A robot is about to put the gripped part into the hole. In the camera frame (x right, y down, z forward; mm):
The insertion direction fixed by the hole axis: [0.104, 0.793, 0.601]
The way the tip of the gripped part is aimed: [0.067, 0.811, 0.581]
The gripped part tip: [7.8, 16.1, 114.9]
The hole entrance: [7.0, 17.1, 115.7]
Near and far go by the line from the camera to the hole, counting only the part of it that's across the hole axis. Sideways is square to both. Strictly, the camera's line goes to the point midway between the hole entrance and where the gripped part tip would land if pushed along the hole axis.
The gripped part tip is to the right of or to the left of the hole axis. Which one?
Right
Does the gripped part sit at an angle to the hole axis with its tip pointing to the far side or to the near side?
Near side
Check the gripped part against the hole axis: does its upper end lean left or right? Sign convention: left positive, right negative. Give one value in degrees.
-2
